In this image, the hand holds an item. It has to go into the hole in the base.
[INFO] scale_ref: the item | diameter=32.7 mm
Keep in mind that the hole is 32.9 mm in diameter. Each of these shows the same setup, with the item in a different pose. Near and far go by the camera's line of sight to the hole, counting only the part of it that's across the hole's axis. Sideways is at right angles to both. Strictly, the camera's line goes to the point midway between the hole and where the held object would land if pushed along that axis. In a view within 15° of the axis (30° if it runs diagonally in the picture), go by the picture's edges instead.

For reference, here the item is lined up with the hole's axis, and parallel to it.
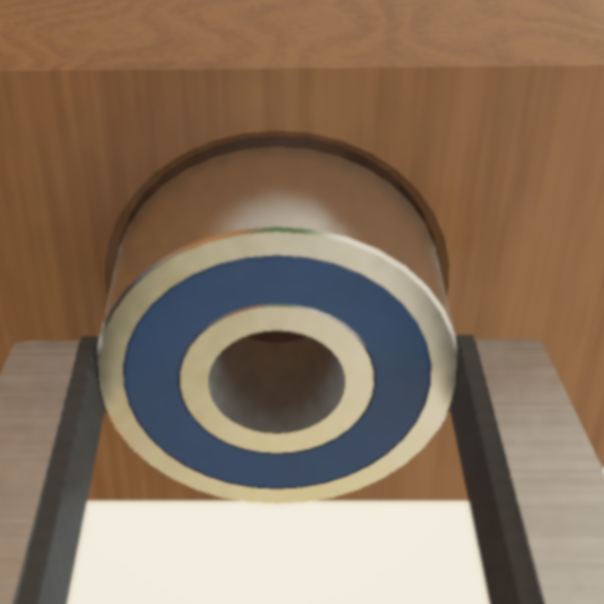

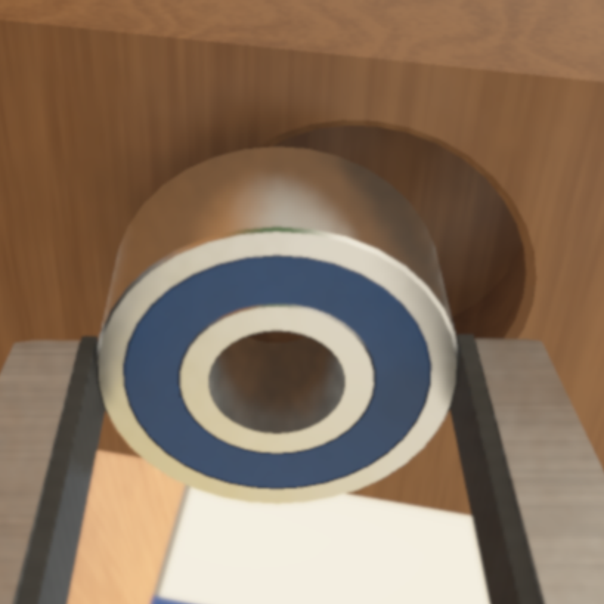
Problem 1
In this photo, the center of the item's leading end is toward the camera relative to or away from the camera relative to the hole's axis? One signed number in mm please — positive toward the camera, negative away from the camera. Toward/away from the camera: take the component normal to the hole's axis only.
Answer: -2

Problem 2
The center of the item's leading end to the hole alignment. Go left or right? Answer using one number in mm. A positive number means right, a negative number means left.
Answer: 8

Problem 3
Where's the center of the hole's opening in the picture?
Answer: (359, 279)

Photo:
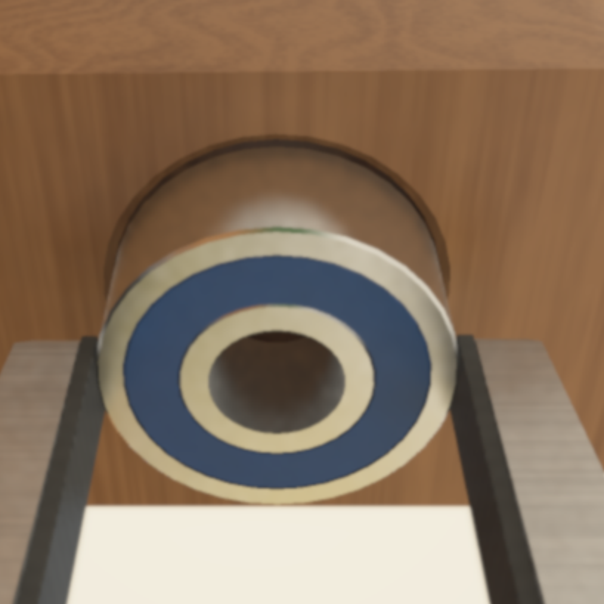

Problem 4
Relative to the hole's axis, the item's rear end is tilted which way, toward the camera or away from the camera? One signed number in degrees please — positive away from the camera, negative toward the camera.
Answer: 0

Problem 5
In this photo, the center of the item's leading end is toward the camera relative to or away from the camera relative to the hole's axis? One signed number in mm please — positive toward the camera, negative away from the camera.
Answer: 0

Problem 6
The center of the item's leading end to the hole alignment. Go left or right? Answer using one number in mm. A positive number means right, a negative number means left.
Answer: 0

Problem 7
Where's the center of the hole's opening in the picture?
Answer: (276, 293)

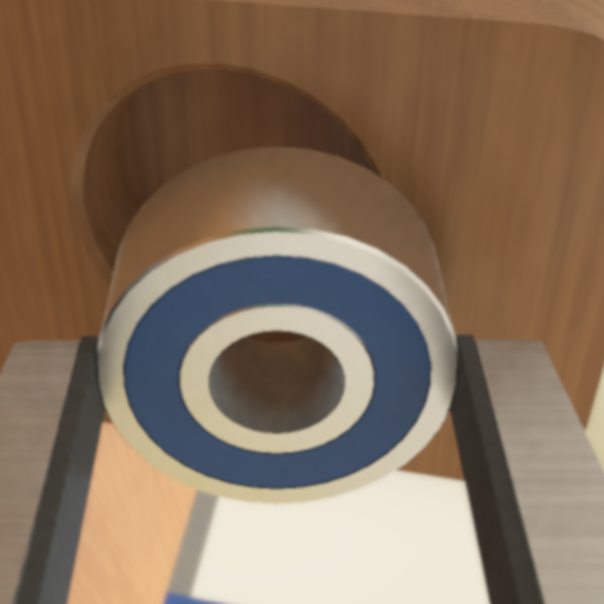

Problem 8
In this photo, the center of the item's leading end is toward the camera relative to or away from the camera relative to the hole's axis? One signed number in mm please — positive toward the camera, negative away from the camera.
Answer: -1

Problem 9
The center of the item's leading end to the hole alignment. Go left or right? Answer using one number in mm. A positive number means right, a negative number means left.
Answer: -8

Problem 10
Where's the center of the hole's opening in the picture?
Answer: (227, 225)

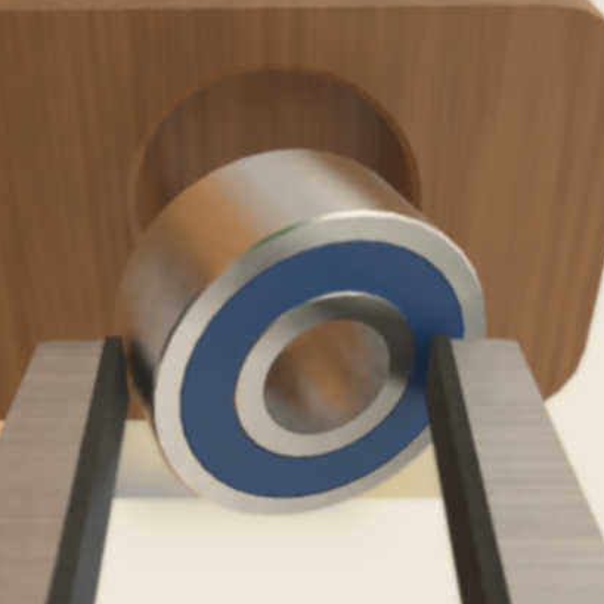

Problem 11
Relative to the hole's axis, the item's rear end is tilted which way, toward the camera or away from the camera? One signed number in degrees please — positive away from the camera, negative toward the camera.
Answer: 0

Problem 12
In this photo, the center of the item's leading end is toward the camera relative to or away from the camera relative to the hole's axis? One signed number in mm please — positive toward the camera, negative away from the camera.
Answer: 0

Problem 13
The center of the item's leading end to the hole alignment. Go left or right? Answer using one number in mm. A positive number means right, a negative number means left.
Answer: 0

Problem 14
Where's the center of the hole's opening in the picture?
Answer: (273, 210)

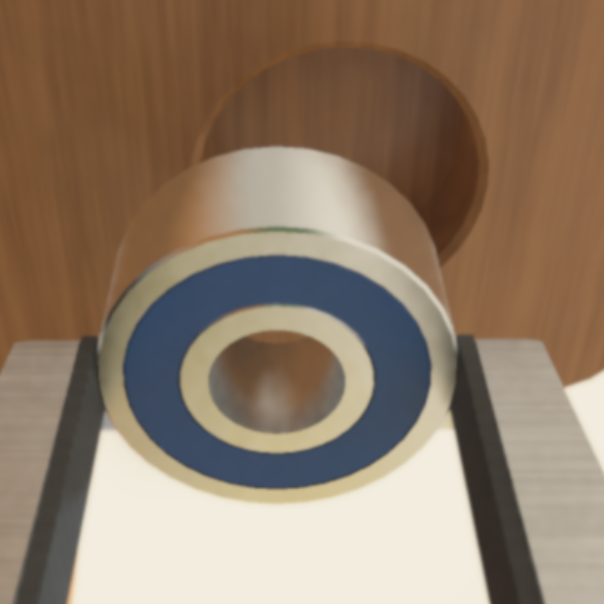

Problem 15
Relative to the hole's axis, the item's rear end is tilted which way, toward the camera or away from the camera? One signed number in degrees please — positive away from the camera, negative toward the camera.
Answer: 0

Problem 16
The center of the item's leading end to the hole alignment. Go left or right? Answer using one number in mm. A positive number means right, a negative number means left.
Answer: 7

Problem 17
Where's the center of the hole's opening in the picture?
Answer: (338, 187)

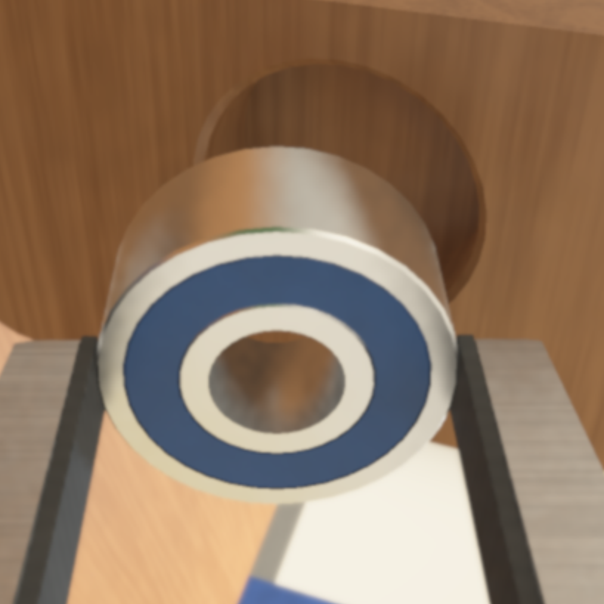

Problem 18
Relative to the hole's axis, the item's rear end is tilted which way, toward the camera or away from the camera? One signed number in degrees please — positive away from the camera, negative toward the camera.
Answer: -10

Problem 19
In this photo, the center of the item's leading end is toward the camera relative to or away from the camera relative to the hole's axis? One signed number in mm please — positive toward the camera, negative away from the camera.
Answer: 0

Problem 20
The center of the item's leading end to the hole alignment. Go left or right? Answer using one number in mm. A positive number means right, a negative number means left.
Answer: 0

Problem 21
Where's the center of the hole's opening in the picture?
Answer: (332, 209)

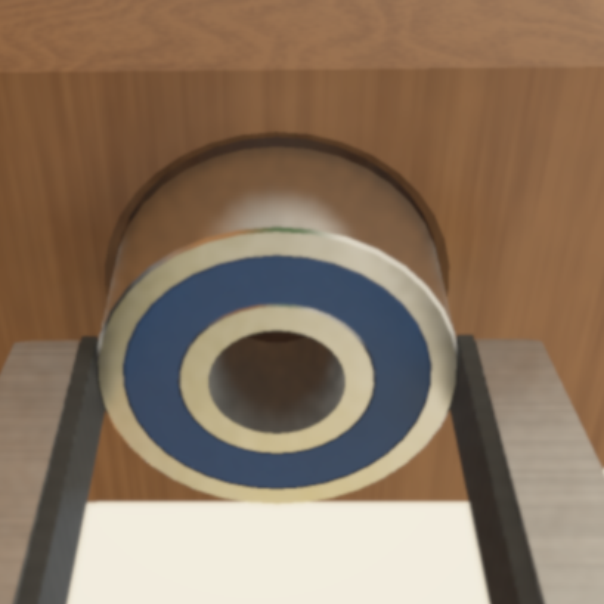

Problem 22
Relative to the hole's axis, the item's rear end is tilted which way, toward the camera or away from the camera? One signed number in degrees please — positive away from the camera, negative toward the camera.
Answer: 0

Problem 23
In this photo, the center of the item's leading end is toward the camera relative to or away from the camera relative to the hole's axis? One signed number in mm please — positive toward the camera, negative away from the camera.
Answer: 0

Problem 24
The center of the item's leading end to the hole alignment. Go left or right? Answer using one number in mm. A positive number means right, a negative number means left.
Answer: 0

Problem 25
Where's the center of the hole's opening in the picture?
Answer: (276, 290)
